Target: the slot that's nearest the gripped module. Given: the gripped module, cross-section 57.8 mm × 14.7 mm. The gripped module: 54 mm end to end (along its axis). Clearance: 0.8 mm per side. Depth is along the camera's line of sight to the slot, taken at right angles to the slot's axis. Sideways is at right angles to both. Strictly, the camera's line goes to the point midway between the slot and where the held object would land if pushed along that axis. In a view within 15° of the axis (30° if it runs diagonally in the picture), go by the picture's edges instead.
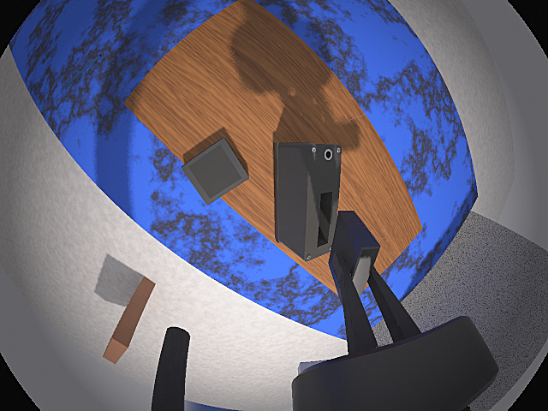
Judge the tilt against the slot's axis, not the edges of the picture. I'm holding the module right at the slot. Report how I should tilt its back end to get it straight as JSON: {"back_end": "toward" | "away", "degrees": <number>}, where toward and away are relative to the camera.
{"back_end": "away", "degrees": 22}
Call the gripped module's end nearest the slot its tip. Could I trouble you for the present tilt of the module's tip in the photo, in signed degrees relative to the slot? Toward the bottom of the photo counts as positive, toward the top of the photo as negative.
-20°
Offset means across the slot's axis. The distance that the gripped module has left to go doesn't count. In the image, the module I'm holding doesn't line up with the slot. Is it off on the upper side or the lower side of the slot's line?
lower
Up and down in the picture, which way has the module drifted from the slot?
Down
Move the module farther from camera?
Yes
